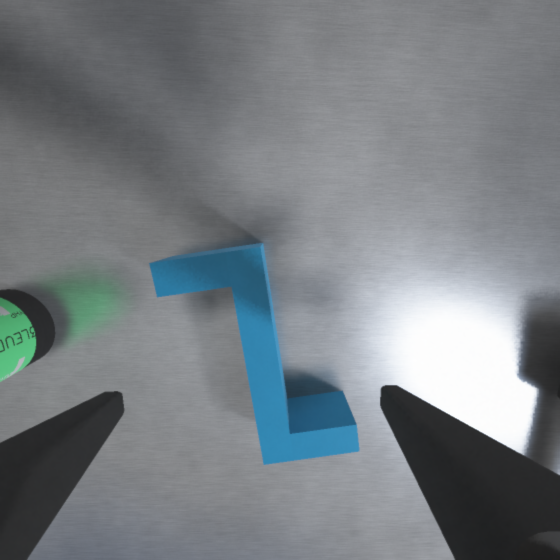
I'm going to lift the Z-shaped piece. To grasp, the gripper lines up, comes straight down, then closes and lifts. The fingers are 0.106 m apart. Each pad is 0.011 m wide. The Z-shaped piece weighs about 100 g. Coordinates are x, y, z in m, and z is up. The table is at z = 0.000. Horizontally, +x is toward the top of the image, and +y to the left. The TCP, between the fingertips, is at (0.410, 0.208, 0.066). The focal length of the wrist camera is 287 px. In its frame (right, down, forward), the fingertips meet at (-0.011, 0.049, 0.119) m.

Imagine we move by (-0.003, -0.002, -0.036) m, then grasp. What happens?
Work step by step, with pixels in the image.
Open fingertips: (162, 365) and (359, 361)
Their height above the table: 0.030 m
Way in: clear.
The fingers overlap it by 0.003 m from their tips.
Width at the pads: 0.018 m
Once gripped, the pads press on it about 5° from head-on.
Weight: about 100 g
Center of mass: (263, 350), 0.001 m horizontally from the middle of where it's gripped
The pads can hold that.
Answer: It's held firmly, and lifts cleanly.

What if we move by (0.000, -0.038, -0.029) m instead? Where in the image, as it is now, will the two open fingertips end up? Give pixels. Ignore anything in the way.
(228, 367) and (433, 362)
